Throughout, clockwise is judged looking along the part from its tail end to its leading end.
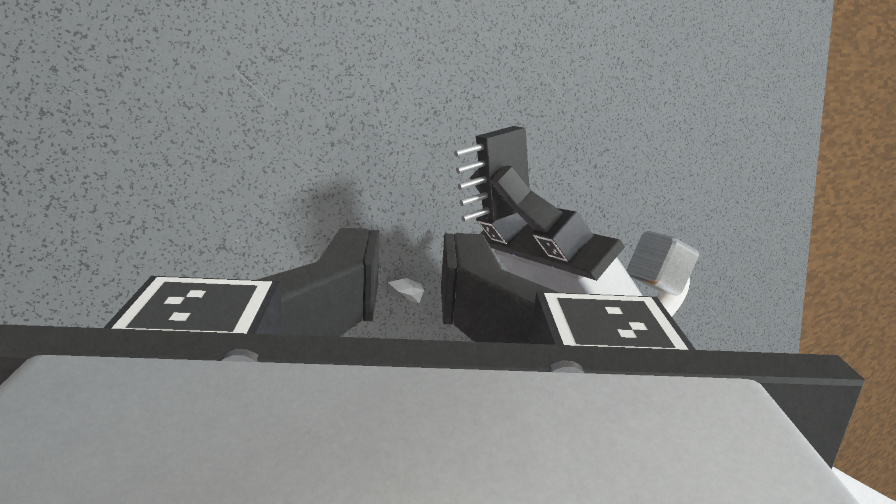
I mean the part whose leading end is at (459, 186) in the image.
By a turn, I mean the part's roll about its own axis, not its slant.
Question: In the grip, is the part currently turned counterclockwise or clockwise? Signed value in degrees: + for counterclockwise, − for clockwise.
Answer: 7

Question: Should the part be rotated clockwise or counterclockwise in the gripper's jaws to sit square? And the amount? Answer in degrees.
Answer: Clockwise, 7°
